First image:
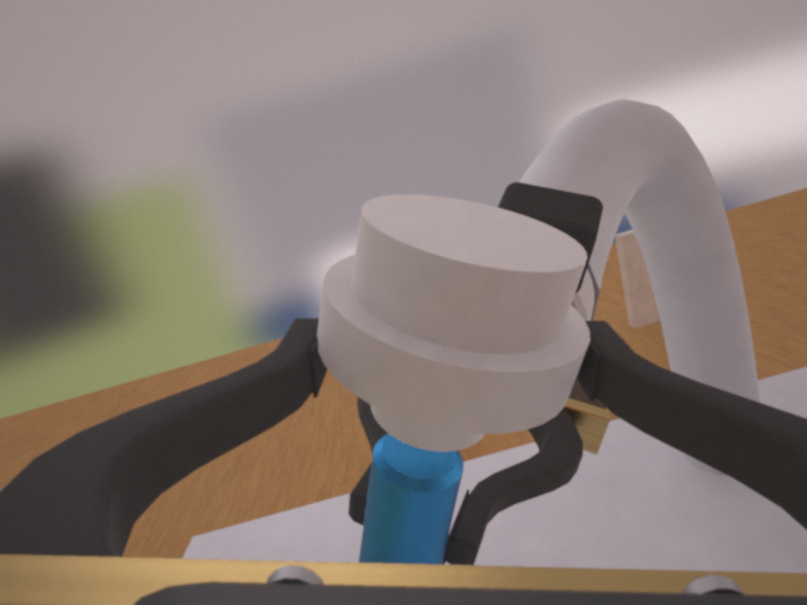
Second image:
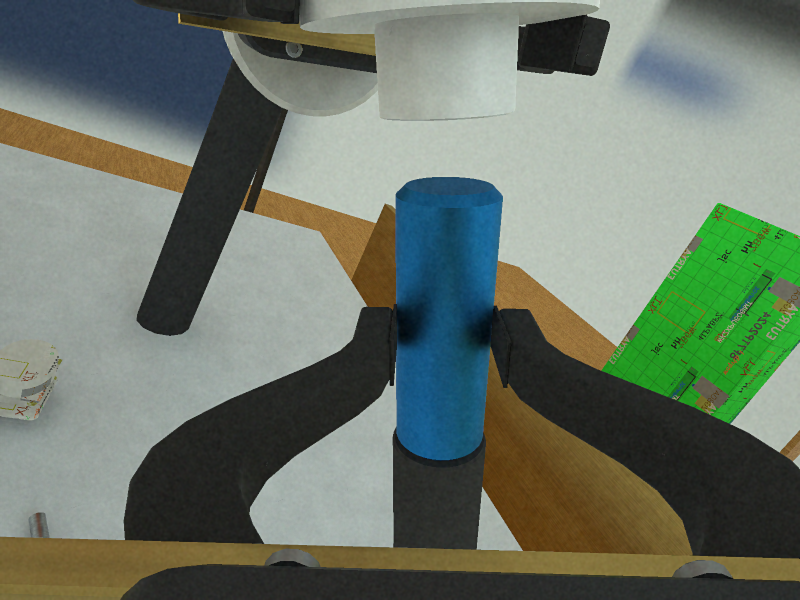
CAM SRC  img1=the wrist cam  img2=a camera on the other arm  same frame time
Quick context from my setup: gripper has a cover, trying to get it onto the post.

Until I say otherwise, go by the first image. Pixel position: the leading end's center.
(428, 411)
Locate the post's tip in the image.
(419, 451)
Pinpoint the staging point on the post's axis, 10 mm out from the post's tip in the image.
(425, 418)
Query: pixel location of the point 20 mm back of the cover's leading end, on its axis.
(446, 336)
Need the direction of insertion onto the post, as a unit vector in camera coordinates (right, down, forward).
[-0.13, 0.91, 0.40]
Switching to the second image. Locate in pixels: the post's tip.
(449, 185)
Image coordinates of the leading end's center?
(446, 114)
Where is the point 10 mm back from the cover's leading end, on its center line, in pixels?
(445, 60)
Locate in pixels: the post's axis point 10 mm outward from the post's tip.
(451, 135)
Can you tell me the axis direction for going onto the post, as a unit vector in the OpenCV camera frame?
[0.00, 0.91, 0.41]
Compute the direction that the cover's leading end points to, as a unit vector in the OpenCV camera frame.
[0.05, 0.91, 0.41]
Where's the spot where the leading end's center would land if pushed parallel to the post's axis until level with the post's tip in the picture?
(443, 183)
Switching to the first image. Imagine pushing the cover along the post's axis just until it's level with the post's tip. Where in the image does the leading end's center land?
(420, 458)
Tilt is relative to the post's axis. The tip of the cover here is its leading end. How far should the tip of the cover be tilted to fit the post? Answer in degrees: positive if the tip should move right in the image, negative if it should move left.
+2.7°
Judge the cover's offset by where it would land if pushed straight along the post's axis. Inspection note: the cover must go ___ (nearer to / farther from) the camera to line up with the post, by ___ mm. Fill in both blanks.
Farther from, 2.4 mm
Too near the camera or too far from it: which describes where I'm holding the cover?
Too near the camera.
